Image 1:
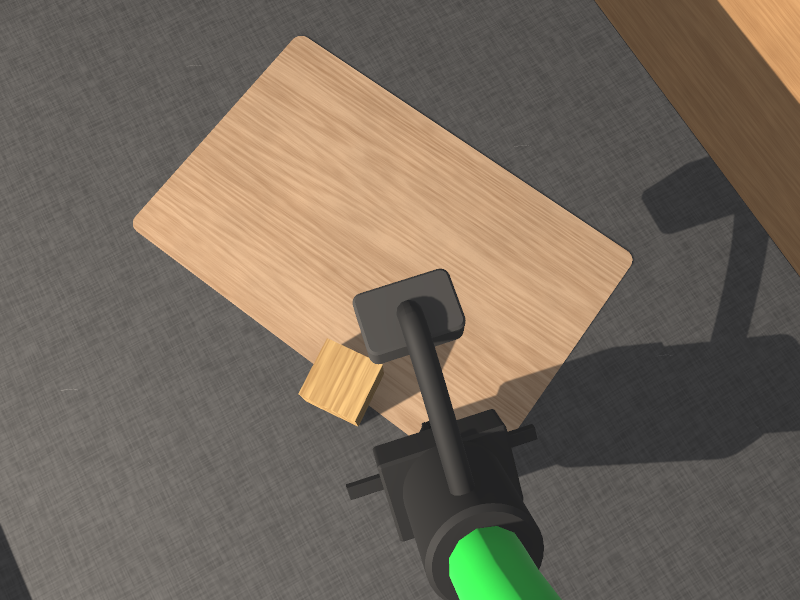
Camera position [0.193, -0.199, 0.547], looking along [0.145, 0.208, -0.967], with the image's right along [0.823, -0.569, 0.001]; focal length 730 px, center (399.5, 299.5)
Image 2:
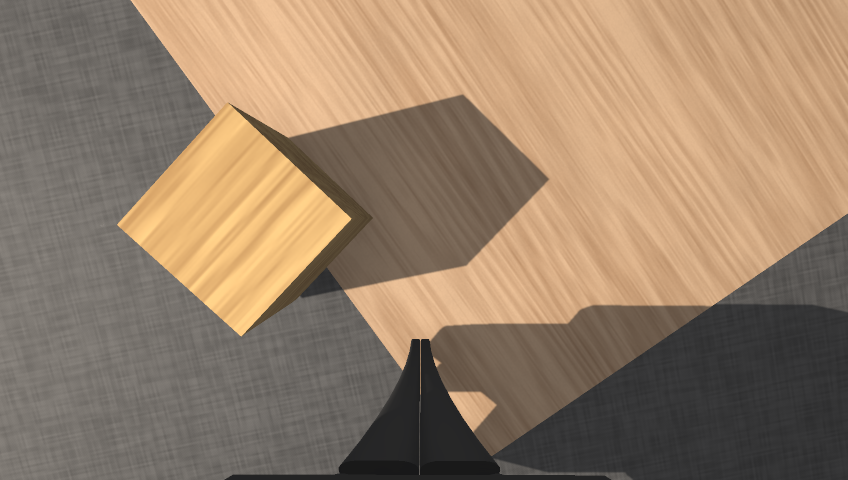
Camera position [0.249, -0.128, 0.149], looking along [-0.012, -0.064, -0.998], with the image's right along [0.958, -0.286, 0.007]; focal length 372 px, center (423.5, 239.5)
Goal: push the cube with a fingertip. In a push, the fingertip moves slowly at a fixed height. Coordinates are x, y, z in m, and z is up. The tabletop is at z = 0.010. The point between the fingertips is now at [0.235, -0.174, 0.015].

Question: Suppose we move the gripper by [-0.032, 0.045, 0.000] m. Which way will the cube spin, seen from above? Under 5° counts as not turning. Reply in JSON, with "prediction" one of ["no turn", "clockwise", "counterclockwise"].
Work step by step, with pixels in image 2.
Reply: The push goes from [420, 345] to [299, 254].
In image 2, it goes mostly left.
The center of mass is at [268, 220]. Projected to the push's height, it's at [287, 220].
The push's line passes below the center of mass.
Pushing left, below the center of mass, turns it clockwise.
Answer: {"prediction": "clockwise"}

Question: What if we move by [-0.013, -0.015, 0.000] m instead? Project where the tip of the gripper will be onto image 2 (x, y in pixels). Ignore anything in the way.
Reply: [398, 393]

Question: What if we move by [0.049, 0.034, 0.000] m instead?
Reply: [522, 219]

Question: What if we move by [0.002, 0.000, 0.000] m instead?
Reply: [425, 344]

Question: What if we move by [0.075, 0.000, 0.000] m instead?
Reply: [617, 287]

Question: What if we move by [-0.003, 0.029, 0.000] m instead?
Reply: [390, 272]
